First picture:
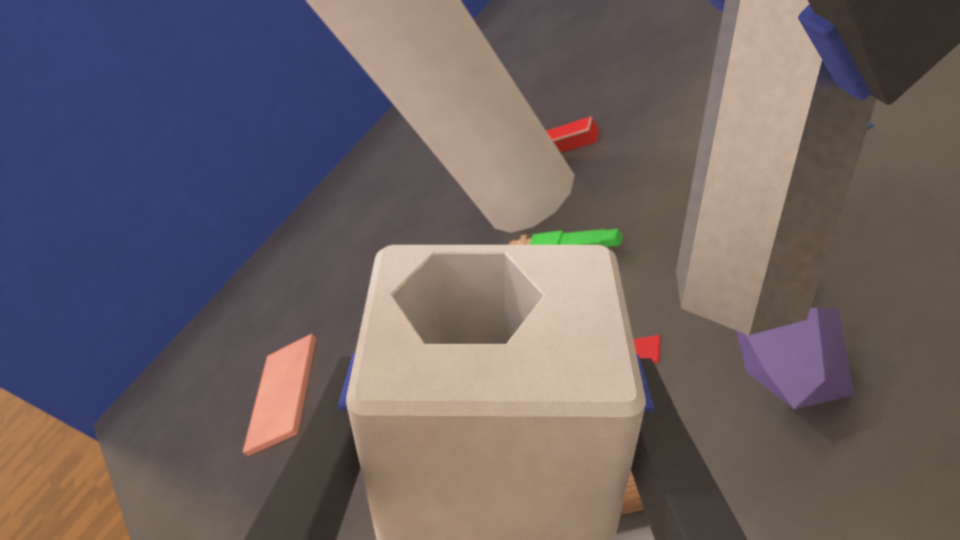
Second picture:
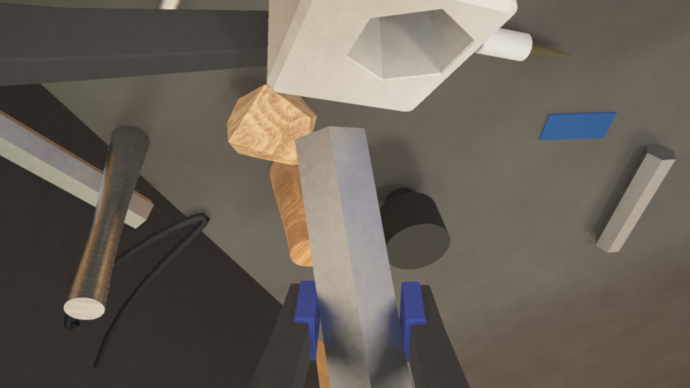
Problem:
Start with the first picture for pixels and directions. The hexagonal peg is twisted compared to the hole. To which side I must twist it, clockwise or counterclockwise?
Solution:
Clockwise

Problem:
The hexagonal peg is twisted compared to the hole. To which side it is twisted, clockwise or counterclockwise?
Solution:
Counterclockwise

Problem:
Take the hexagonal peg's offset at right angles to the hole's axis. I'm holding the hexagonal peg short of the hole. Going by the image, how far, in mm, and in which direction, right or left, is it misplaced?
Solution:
52.5 mm, right

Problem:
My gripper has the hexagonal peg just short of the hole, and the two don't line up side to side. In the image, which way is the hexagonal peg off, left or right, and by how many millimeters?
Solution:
Right, 52.5 mm

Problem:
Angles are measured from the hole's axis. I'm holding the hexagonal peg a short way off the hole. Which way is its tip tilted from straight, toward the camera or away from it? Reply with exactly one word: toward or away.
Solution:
toward
